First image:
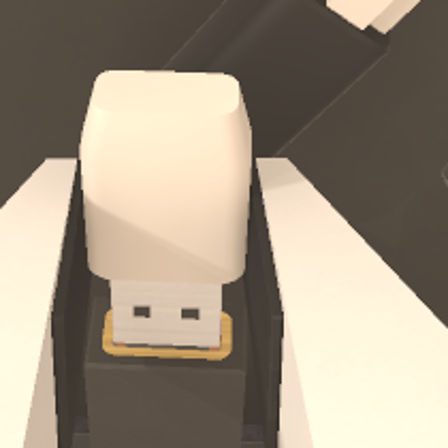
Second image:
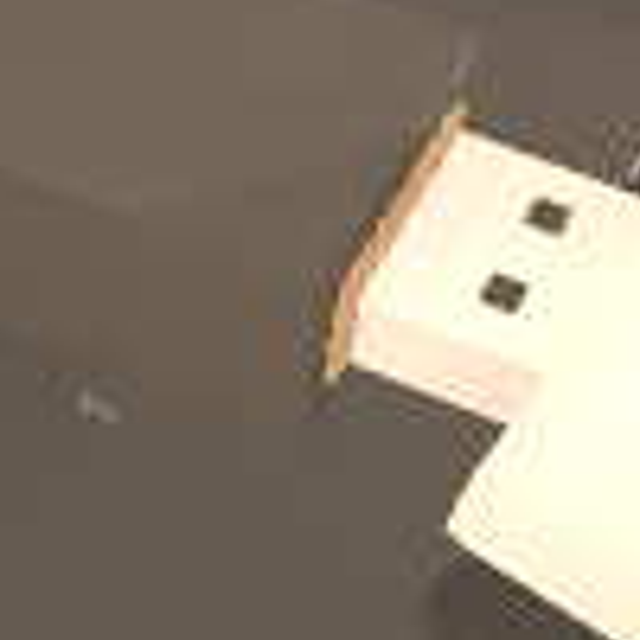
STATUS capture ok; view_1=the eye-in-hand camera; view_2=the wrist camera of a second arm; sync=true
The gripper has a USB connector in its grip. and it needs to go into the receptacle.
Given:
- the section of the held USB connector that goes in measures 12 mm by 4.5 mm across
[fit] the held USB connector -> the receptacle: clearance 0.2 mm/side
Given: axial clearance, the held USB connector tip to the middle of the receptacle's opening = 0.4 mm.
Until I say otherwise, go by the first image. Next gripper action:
It's lined up and straight, so slide it straight in.

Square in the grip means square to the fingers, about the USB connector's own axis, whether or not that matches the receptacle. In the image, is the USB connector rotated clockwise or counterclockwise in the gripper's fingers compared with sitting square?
clockwise

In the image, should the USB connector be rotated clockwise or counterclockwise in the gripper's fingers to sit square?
counterclockwise

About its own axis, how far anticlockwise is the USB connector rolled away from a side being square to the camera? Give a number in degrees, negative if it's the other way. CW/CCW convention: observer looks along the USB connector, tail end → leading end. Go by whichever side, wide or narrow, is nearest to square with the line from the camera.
-4
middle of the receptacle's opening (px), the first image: (167, 332)
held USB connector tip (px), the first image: (167, 330)
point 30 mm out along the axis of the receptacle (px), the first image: (166, 129)
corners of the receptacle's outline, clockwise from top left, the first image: (115, 314), (222, 319), (220, 351), (111, 346)
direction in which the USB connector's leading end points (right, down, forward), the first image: [0.00, 0.72, 0.69]
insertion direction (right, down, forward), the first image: [0.00, 0.72, 0.69]
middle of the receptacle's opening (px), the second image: (395, 240)
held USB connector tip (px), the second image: (403, 243)
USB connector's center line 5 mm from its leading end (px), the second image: (505, 282)
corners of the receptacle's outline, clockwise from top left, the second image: (454, 119), (442, 191), (335, 365), (345, 294)
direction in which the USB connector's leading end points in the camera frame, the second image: [-0.90, -0.36, 0.26]
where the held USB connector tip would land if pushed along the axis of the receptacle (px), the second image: (396, 240)
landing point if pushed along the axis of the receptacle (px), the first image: (167, 333)
